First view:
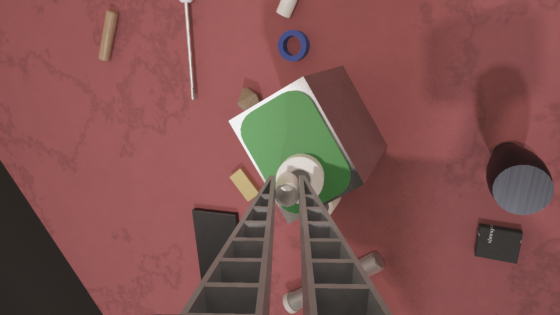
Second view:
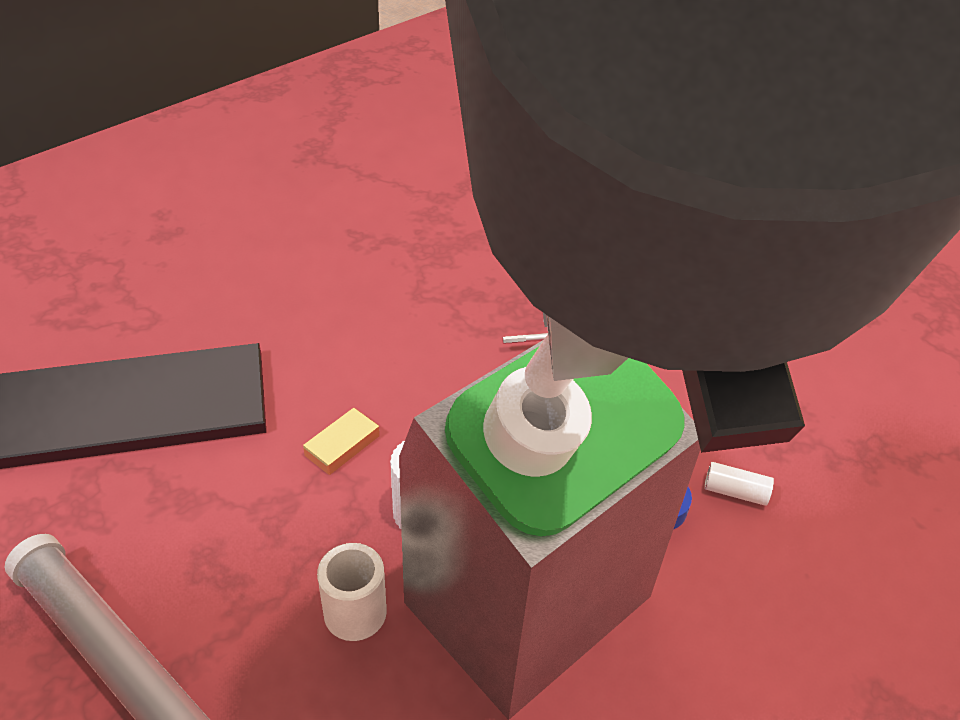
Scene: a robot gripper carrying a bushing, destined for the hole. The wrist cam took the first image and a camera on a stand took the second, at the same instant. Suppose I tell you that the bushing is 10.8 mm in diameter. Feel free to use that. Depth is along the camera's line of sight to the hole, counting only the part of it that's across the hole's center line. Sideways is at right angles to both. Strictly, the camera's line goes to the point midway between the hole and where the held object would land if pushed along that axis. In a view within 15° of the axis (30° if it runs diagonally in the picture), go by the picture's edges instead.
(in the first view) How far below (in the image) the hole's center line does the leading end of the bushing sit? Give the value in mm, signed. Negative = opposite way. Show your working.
Leading end at (287, 182), hole at (299, 180)
Gap along the axis ≈ 5.3 mm
Pushed straight in, it lands at (288, 180)
Its miss has a component of 0.5 px down in the image
Scale that way ≈ 1.95 px/mm
Offset = 0.5 / 1.95 = 0.3 mm
=> 0.3
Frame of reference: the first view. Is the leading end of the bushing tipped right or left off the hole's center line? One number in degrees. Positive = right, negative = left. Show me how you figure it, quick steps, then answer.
Leading end at (287, 182)
20 mm back along its center line: (287, 193)
If it were straight, that would be at (282, 191)
The difference has a component of 4.9 px right
At about 2.24 px/mm, that's 4.9 / 2.24 = 2.2 mm
Its back end leans asin(2.2 / 20) = 6° that way, so its leading end points left
=> -6
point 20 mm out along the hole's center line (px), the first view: (295, 188)
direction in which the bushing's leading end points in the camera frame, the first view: [0.02, -0.17, 0.99]
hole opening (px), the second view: (545, 408)
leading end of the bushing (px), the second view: (546, 377)
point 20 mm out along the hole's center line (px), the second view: (571, 366)
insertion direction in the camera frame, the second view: [-0.24, 0.51, 0.83]
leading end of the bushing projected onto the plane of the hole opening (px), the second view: (539, 387)
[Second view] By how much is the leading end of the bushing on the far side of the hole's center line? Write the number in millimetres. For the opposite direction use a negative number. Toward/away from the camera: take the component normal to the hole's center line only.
4.2
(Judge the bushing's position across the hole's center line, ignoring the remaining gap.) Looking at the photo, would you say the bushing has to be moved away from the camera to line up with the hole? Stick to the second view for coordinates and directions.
No
